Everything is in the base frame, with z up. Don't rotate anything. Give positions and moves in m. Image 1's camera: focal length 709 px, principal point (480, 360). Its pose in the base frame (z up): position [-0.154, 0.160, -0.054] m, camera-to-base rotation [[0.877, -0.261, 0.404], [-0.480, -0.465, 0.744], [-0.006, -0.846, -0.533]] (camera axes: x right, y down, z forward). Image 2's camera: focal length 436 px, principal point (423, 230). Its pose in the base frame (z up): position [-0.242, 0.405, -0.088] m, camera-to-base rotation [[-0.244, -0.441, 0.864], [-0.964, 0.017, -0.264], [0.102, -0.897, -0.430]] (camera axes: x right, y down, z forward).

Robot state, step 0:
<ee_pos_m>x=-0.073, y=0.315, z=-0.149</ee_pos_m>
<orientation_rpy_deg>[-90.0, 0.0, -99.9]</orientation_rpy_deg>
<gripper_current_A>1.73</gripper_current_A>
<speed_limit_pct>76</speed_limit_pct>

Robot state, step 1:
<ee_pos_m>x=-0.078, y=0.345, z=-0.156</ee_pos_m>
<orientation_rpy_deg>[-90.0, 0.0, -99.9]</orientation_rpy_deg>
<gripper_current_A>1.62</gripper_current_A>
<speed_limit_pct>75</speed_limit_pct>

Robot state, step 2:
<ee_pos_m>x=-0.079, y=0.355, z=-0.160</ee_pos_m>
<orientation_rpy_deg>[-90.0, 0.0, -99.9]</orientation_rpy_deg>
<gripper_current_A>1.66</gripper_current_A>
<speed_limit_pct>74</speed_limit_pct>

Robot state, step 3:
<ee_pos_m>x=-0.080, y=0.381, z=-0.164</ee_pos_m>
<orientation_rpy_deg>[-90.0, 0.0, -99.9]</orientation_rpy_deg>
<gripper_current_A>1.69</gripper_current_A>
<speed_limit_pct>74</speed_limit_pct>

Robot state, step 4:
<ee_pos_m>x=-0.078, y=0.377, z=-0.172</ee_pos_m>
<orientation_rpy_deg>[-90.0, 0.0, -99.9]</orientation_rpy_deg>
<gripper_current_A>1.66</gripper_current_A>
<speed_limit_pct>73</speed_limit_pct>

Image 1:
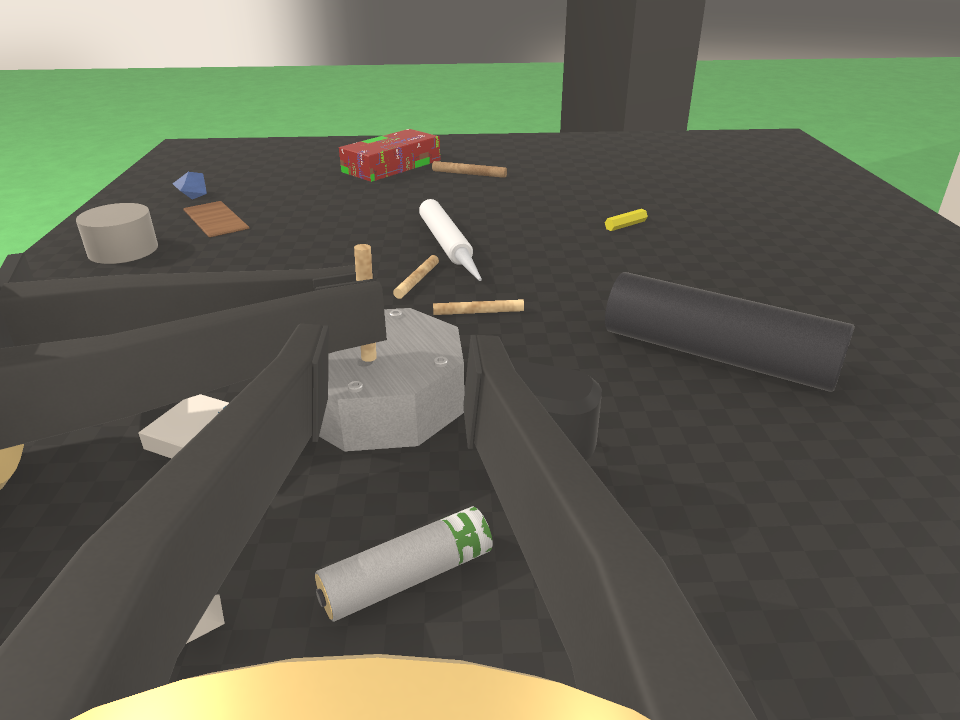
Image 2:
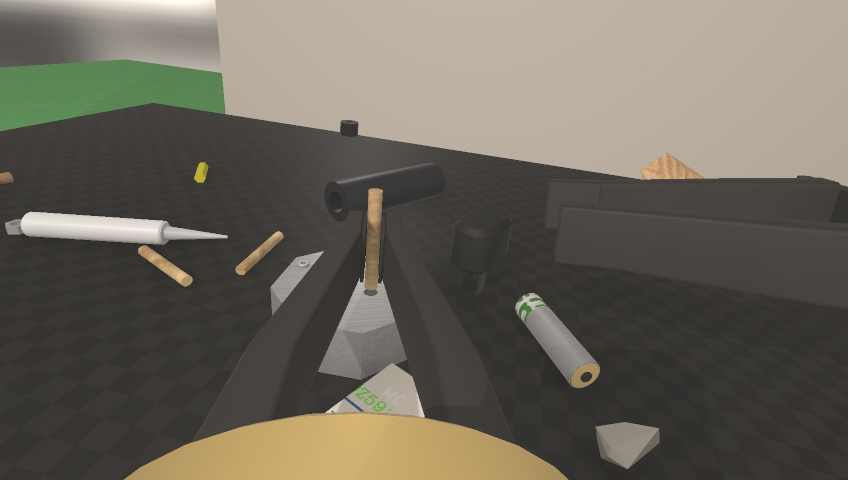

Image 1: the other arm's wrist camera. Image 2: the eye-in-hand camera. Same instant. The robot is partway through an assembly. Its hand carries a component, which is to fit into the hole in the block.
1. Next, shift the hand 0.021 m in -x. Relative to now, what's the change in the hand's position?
x=-0.021, y=0.000, z=0.000
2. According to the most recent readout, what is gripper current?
1.66 A
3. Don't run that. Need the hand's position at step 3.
x=-0.080, y=0.381, z=-0.164
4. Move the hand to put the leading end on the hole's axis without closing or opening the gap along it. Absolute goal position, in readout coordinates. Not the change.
x=-0.080, y=0.377, z=-0.172
